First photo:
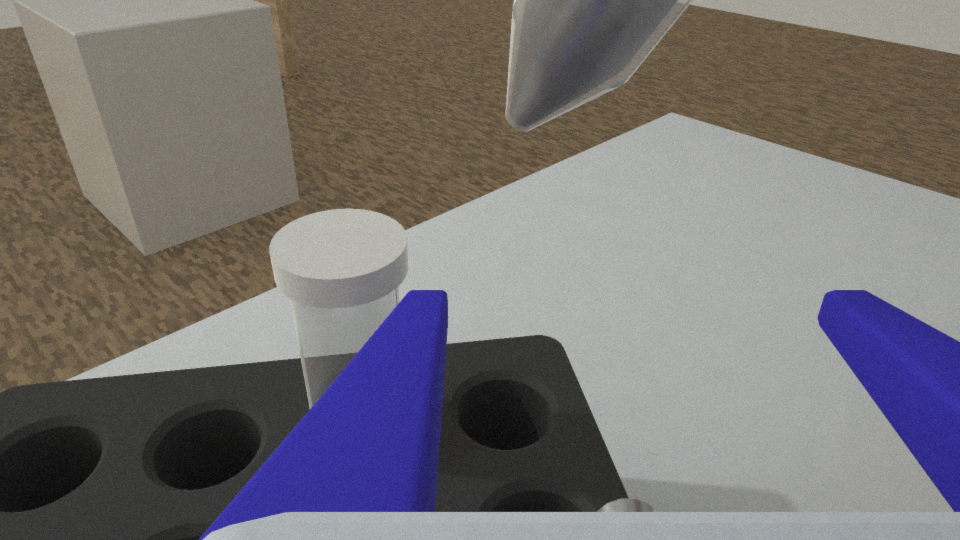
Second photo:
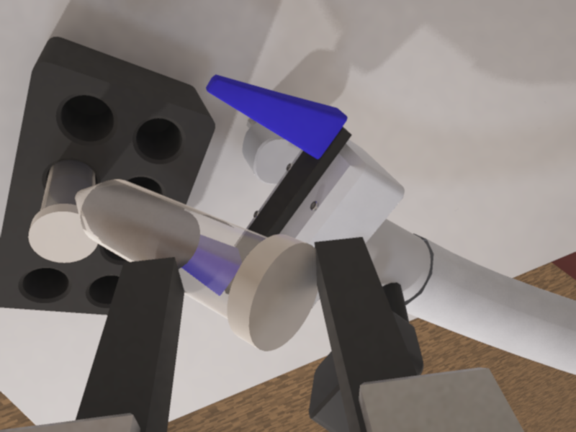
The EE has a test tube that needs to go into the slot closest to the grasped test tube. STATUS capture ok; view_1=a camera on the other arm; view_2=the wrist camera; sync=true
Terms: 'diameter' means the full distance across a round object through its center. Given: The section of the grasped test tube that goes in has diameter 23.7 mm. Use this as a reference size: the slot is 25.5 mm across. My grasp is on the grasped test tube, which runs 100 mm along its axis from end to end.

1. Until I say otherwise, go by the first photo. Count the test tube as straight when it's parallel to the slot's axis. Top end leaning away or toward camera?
toward

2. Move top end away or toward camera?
away

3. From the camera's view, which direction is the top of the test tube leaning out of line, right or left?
Right

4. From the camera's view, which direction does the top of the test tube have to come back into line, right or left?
Left

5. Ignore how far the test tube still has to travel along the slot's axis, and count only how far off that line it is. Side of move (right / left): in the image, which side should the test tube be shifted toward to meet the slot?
Right

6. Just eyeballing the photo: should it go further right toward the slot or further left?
It should go further right.

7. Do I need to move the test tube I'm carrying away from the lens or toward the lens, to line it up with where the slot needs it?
I need to move it away from the lens.
